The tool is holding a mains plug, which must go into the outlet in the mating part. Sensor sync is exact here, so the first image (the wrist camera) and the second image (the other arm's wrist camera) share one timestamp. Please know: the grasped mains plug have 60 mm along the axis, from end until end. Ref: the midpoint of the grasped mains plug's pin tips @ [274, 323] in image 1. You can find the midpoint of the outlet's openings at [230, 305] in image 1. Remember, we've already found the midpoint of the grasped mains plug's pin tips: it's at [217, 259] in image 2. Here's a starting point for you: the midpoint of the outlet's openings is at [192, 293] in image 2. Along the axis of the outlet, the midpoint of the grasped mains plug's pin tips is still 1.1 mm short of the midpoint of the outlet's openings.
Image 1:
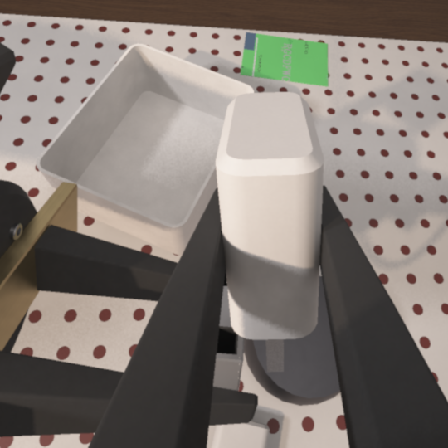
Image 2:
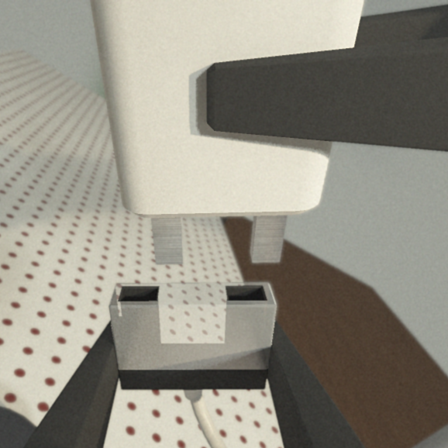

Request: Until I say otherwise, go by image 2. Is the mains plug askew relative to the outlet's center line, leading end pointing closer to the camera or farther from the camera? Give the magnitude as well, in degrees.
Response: Farther, 9°

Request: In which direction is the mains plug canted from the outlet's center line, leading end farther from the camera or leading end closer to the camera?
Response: Farther

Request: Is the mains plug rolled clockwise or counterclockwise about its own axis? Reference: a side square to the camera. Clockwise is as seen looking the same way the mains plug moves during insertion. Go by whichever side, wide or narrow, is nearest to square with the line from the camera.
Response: Counterclockwise

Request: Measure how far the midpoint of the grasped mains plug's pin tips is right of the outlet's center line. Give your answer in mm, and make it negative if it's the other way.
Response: 5

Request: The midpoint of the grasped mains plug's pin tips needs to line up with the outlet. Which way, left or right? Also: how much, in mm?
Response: Left, 5 mm

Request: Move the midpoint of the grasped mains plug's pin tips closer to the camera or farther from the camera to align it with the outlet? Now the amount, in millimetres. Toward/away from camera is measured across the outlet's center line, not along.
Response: Closer, 13 mm

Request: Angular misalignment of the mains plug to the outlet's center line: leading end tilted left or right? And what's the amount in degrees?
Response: Right, 1°
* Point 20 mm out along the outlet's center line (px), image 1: [236, 251]
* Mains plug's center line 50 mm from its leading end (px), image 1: [269, 161]
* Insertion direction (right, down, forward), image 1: [-0.13, 0.88, 0.46]
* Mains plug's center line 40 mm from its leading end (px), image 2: [222, 66]
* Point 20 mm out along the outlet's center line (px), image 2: [191, 200]
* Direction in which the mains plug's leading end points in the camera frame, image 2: [0.03, 0.76, 0.65]
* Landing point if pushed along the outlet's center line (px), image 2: [216, 263]
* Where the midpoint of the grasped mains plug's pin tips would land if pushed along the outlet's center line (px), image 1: [273, 326]

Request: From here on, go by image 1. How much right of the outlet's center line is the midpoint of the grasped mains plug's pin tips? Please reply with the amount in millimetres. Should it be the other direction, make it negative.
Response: 13

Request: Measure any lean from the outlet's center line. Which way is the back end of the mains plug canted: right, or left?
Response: It's canted left.

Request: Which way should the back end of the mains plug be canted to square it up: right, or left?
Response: It should be canted right.
